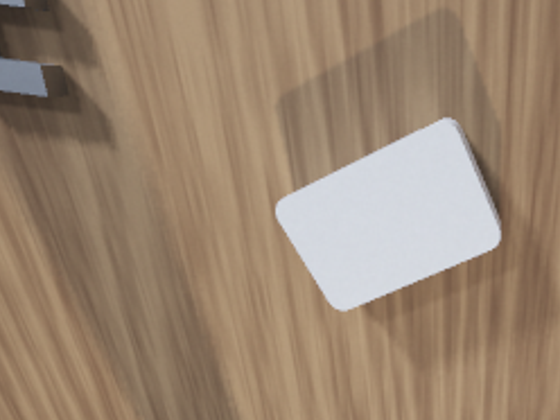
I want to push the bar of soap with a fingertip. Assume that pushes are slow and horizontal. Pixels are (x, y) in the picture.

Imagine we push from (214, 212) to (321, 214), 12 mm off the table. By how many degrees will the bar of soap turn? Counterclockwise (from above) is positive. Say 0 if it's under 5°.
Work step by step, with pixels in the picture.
In the picture, it goes mostly right.
The center of mass is at (393, 217).
The push's line passes through the center of mass.
Pushing right, through the center of mass, slides it with almost no turn.
Answer: 0
